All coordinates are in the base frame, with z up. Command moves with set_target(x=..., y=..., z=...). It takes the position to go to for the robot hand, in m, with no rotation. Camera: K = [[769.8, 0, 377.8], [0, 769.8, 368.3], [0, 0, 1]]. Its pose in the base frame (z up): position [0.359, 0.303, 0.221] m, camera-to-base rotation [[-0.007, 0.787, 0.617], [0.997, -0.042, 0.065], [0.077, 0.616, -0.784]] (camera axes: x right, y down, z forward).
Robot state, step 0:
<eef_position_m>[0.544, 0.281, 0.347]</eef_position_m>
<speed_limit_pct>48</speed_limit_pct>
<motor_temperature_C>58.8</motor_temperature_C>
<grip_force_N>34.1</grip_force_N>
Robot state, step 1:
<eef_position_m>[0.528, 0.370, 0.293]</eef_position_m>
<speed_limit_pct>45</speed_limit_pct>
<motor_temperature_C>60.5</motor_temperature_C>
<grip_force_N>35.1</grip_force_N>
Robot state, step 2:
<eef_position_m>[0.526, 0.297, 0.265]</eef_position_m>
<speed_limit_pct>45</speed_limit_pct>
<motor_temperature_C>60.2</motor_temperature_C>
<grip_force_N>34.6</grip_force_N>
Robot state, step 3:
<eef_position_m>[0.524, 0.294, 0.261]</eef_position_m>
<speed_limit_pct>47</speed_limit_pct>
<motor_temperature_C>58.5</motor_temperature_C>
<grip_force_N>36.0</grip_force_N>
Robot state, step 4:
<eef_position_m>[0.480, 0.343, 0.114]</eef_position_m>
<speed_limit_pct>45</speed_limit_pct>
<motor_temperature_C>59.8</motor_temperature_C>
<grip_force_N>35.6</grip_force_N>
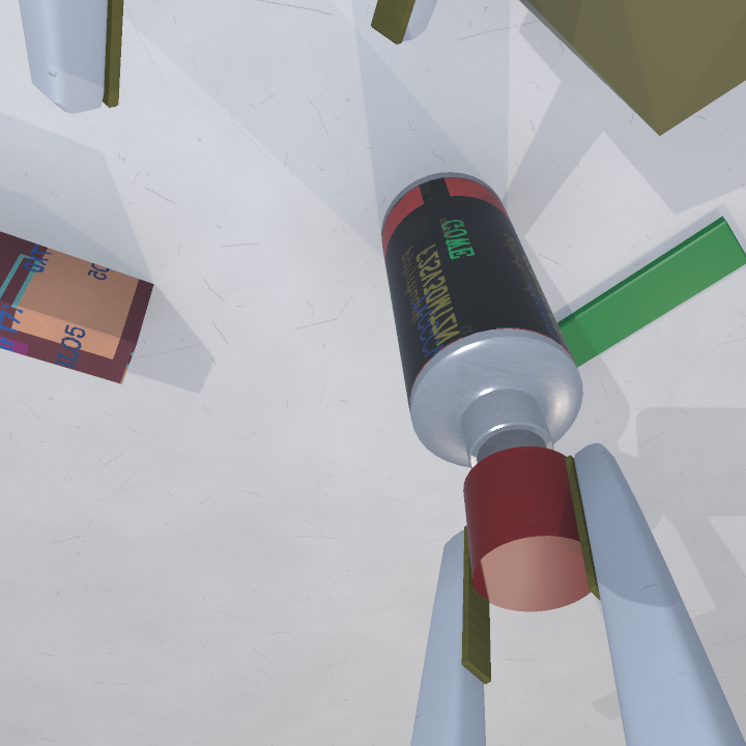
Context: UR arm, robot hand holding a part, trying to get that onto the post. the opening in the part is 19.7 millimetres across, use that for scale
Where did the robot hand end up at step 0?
[0.544, 0.281, 0.347]
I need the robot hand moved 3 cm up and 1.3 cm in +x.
set_target(x=0.493, y=0.343, z=0.144)
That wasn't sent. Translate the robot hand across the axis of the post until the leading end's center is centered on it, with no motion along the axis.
set_target(x=0.479, y=0.343, z=0.114)
